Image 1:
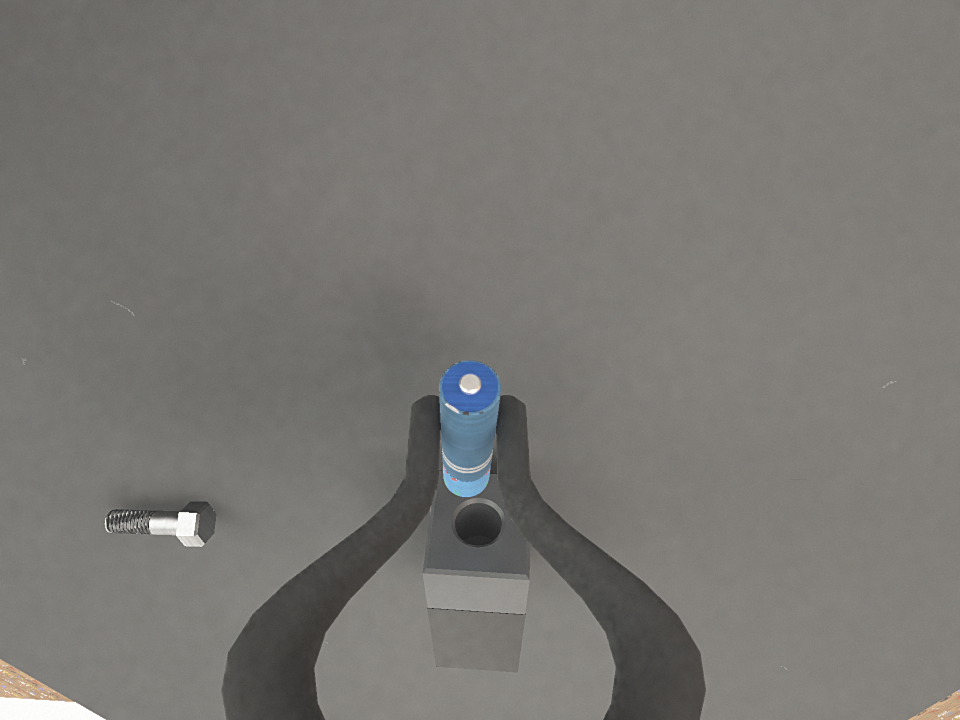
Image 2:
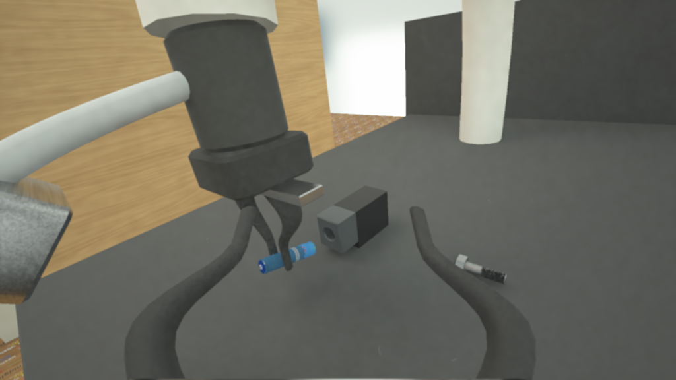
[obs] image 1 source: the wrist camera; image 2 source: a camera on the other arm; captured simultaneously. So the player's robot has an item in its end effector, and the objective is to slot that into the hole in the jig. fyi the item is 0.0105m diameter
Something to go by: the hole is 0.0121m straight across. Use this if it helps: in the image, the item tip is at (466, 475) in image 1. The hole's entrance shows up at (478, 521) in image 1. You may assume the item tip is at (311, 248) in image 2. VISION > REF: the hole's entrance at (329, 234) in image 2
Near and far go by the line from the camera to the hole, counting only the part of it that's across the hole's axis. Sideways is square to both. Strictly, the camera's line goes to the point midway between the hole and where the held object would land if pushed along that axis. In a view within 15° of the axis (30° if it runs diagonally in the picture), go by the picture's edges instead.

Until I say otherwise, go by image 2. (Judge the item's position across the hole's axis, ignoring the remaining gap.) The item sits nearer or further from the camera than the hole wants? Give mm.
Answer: Nearer, 2.4 mm.
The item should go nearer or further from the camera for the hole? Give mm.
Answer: Further, 2.4 mm.
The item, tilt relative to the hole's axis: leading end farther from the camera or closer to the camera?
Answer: farther
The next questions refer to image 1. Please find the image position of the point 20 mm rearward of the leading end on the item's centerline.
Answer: (467, 441)
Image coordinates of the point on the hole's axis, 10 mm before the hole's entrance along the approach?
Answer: (478, 501)
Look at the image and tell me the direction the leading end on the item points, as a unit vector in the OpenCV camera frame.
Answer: [-0.03, 0.50, 0.87]
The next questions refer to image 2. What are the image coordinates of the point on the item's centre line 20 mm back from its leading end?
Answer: (290, 256)
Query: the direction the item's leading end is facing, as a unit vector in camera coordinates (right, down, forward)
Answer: [0.72, -0.16, 0.68]
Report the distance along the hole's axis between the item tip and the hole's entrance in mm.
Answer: 22.2 mm
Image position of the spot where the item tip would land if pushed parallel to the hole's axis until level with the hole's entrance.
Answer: (331, 234)
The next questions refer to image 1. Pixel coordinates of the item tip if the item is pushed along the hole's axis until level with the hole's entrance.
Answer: (467, 523)
